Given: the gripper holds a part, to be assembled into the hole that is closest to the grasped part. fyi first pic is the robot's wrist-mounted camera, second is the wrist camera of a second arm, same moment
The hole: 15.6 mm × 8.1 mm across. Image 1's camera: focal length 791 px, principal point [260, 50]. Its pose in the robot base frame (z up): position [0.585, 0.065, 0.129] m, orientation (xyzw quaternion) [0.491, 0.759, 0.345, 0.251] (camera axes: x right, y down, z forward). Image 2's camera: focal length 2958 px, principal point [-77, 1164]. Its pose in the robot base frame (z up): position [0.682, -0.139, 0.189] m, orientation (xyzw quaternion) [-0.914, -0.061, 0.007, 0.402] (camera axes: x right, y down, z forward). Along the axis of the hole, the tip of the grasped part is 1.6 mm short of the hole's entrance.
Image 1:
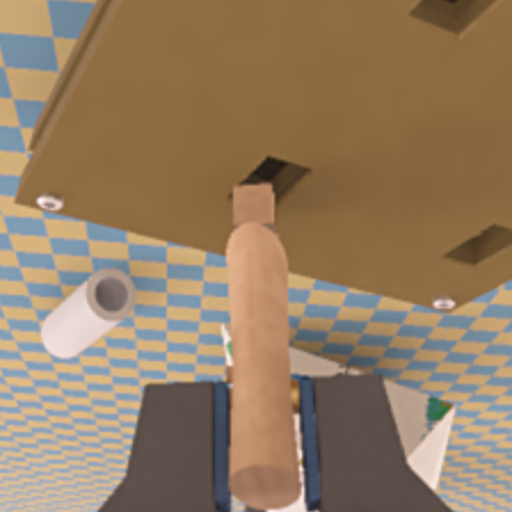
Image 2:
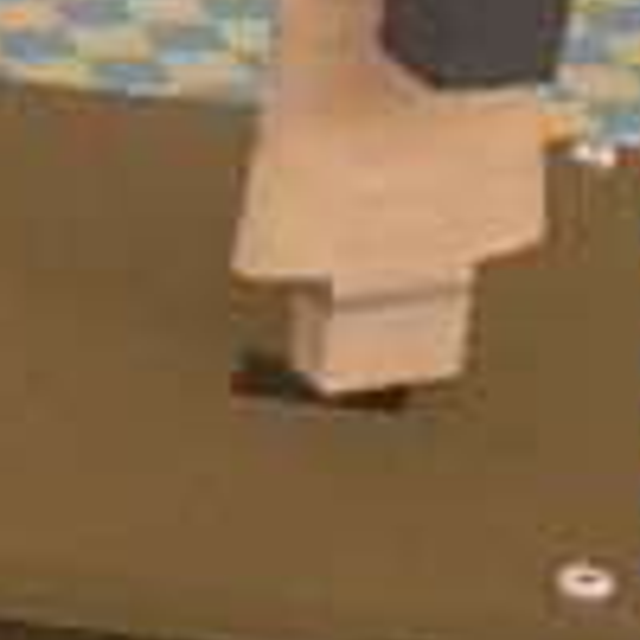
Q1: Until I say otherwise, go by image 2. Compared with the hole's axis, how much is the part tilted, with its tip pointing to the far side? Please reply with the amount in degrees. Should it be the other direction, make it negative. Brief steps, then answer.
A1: Tip at [374, 371]
20 mm back along its center line: [400, 150]
If it were straight, that would be at [407, 157]
The difference has a component of 7.0 px to the far side
At about 4.87 px/mm, that's 7.0 / 4.87 = 1.4 mm
Its rear end leans asin(1.4 / 20) = 4° that way, so its tip points to the near side
Answer: -4
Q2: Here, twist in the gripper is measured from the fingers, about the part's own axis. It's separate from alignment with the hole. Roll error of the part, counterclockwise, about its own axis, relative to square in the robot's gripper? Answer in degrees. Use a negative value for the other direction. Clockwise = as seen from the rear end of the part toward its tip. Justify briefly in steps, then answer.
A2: Across its tip, its midline runs from [308, 381] to [439, 362]
Square in the fingers, that would run from [306, 379] to [441, 364]
So it's rolled about 3° counterclockwise
Answer: 3
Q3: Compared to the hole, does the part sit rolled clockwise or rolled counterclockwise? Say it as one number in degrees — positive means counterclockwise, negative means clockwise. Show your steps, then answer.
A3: Across its tip, its midline runs from [308, 381] to [439, 362]
Matched to the hole, that would run from [301, 365] to [448, 378]
So it's rolled about 31° counterclockwise
Answer: 31
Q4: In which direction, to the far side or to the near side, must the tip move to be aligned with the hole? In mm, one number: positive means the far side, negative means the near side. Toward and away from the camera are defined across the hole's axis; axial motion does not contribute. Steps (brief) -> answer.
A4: Image 2: tip at [374, 371], hole at [322, 380]
Image 1: tip at [255, 204], hole at [269, 185]
Let g be the gap along the axis, d the offset away from image 2's camera, and s the offset to the right in image 2
s ≈ 4.5 mm
In image 2 it looks 1.2 mm out along the axis: 0.89 g + 0.46 d = 1.2
In image 1 it looks -2.2 mm across the axis (right is positive): 0.9 d - 0.43 s = -2.2
Solving: g = 1.5 mm, d = -0.3 mm
Answer: 0.3
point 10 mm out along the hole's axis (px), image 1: [267, 239]
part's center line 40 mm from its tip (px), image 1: [265, 461]
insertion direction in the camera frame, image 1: [0.04, -0.77, 0.64]
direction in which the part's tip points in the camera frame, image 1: [-0.04, -0.77, 0.63]
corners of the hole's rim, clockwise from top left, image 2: [241, 349], [411, 369], [406, 411], [232, 391]
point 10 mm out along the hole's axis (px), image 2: [337, 276]
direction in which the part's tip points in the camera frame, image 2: [-0.02, 0.79, 0.62]
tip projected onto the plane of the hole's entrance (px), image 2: [372, 387]
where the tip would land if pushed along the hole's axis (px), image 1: [255, 196]
